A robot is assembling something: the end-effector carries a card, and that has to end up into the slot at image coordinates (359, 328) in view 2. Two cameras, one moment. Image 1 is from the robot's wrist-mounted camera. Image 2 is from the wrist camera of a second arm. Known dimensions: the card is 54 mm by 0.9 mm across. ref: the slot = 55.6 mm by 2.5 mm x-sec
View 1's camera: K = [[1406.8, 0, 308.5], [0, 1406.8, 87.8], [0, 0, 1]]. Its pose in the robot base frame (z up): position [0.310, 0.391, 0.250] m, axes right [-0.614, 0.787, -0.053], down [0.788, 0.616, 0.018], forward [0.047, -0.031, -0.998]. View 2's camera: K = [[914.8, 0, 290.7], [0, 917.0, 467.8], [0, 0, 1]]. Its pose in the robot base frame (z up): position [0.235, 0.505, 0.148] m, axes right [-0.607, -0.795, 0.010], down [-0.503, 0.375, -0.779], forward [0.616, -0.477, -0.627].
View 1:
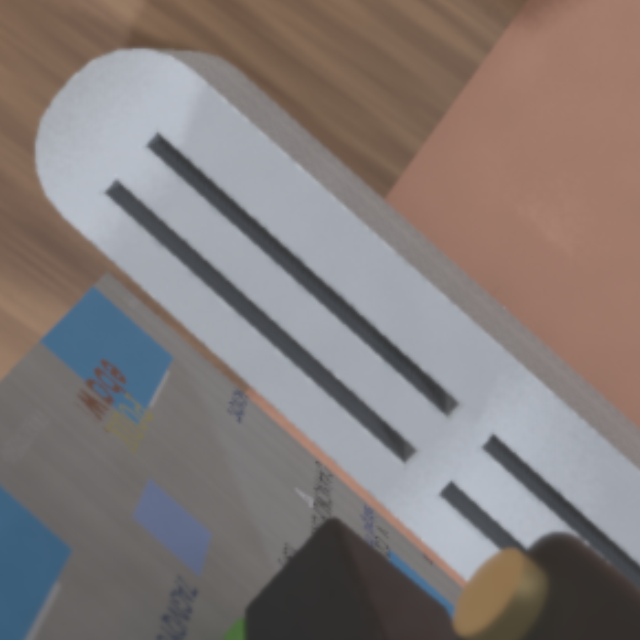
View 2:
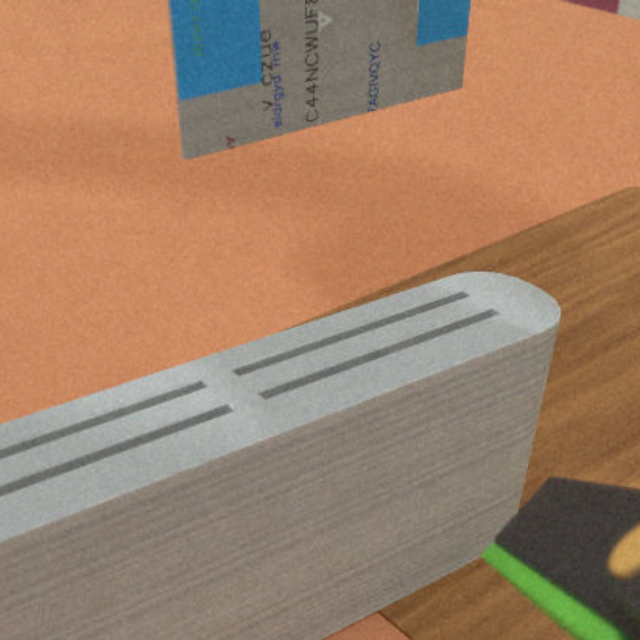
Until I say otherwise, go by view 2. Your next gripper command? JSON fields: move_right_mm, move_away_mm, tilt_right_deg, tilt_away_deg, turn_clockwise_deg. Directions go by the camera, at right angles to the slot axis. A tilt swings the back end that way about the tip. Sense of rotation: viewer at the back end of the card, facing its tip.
{"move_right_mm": 6.5, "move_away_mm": 6.0, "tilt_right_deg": 2, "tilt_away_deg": 1, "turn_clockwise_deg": 0}
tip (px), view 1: [291, 440]
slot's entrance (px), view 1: [259, 321]
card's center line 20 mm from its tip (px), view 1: [283, 502]
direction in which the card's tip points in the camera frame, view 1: [0.03, -0.04, 1.00]
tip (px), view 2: [332, 121]
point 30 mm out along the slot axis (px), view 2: [369, 176]
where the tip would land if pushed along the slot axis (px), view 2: [324, 343]
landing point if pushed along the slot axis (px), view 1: [311, 360]
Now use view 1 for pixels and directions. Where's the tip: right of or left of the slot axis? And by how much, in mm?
7.1 mm right
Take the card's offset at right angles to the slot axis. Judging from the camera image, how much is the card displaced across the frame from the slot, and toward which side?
7.1 mm toward the right
